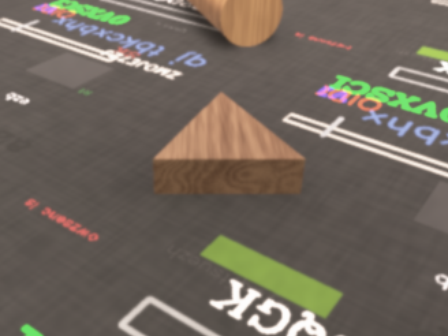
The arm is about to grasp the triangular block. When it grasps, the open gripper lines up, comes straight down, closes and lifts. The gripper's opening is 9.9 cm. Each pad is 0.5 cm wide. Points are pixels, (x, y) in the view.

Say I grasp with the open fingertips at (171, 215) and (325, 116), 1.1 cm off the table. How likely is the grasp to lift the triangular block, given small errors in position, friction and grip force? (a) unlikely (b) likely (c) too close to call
c
